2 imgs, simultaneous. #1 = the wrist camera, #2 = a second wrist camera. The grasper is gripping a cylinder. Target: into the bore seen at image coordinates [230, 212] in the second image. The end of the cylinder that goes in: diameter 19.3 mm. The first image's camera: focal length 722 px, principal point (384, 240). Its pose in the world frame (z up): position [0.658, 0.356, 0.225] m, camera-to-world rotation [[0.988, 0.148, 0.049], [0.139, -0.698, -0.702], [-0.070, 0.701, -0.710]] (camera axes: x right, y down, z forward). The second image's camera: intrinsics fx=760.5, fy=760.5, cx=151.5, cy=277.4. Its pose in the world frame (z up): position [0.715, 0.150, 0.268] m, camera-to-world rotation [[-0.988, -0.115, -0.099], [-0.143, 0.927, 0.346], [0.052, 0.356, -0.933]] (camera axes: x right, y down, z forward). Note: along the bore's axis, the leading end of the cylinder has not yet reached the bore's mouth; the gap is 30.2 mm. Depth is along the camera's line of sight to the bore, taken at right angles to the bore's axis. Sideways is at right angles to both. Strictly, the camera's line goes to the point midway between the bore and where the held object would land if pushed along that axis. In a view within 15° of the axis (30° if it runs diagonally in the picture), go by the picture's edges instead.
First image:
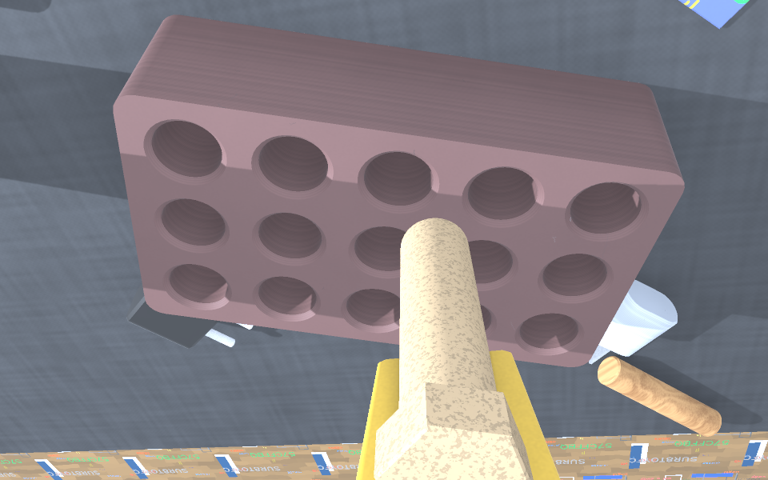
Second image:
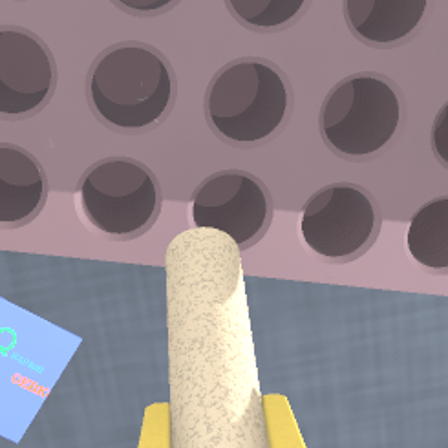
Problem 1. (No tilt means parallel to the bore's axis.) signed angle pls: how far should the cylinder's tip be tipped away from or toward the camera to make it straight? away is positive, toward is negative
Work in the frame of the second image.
+17°
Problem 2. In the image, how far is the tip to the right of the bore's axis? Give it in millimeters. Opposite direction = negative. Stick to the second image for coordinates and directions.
-12
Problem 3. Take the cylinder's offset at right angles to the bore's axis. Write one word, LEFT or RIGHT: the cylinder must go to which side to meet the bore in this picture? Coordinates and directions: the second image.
RIGHT
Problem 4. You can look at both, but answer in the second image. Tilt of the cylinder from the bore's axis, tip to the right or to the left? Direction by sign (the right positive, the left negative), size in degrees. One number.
10
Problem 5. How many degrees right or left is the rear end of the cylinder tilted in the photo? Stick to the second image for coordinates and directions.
10° left.
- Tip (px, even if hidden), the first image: (434, 247)
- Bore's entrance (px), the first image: (398, 183)
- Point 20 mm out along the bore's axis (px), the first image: (394, 226)
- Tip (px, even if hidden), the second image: (202, 253)
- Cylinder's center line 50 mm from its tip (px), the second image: (215, 400)
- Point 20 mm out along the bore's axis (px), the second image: (241, 232)
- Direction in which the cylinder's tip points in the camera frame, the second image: [-0.01, -0.65, 0.76]
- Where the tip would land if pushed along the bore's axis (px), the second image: (190, 220)
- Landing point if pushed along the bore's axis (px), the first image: (436, 179)
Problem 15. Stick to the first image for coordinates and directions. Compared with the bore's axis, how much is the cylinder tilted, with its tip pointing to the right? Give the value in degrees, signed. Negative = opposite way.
-2
